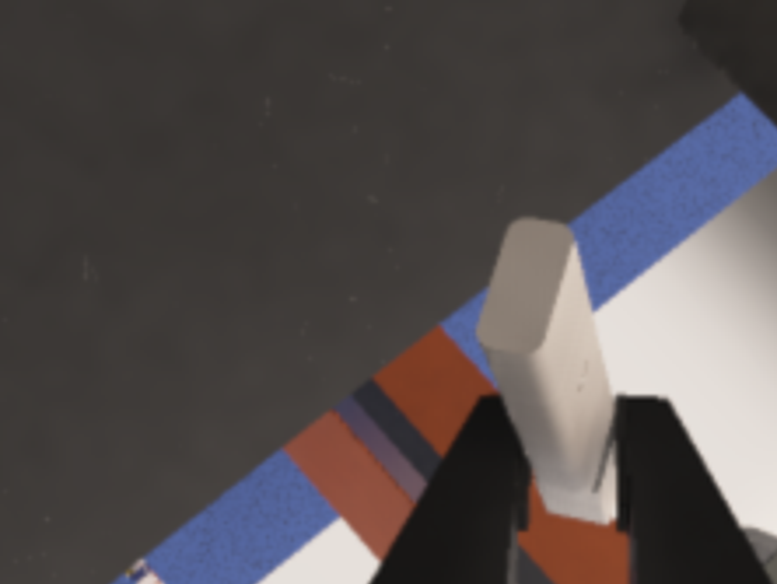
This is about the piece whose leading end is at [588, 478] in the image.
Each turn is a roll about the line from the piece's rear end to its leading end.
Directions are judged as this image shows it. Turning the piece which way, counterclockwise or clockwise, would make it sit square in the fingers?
counterclockwise
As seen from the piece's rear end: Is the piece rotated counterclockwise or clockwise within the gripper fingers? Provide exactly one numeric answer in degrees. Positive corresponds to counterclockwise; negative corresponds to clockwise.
-14
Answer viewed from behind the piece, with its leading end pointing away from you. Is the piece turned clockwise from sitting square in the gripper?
yes
